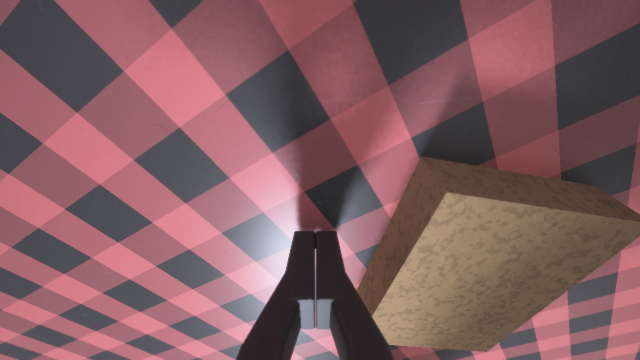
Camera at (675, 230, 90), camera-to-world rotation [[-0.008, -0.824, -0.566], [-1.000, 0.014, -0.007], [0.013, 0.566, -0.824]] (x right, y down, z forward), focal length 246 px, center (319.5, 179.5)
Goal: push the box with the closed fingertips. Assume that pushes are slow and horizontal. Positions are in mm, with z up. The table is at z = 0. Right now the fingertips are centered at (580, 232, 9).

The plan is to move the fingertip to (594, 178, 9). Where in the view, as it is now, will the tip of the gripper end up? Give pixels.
(432, 224)

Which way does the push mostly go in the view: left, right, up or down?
right

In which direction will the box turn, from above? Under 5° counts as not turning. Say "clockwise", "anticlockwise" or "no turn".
clockwise

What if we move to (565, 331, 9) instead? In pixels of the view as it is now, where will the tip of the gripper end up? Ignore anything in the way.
(127, 268)

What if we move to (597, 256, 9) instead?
(262, 221)
